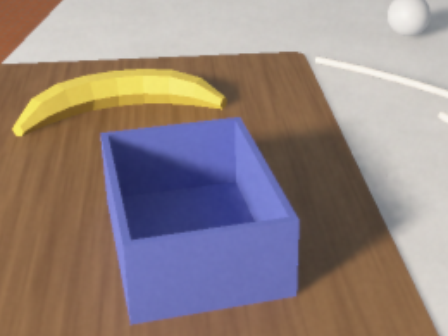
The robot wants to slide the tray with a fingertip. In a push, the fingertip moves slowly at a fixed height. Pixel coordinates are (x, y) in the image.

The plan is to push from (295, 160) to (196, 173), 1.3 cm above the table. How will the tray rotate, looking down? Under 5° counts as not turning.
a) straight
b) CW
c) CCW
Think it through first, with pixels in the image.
In the image, it goes mostly left.
The center of mass is at (191, 217). Projected to the push's height, it's at (192, 224).
The push's line passes above the center of mass.
Pushing left, above the center of mass, turns it counterclockwise.
Answer: c
